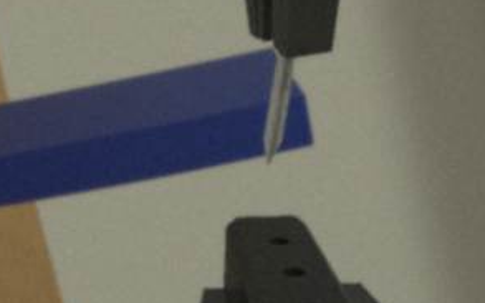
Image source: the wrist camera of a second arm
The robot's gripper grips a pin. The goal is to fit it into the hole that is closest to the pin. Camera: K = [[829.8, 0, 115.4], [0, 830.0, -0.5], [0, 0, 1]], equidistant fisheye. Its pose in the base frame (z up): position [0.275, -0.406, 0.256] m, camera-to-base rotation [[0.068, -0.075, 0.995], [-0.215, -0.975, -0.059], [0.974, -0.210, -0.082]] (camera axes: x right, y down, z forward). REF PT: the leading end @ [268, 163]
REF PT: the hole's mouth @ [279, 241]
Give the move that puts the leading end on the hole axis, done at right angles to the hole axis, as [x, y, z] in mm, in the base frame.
[0.4, -0.5, 2.5]

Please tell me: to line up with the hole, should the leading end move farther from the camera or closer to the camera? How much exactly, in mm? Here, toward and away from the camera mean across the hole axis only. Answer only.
Farther, 0.7 mm

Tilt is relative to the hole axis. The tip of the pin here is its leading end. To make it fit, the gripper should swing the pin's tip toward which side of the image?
Right

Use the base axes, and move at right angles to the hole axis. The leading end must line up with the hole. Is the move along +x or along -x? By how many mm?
+x, 0.4 mm

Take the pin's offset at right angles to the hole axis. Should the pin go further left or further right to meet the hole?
right

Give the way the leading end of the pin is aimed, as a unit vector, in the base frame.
[0.11, -0.94, -0.33]
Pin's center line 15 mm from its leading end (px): [282, 78]
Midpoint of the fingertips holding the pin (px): [289, 42]
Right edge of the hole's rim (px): [289, 241]
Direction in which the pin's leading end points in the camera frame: [-0.11, 0.98, 0.19]
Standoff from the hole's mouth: 14.0 mm
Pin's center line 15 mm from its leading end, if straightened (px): [271, 75]
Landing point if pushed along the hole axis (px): [264, 242]
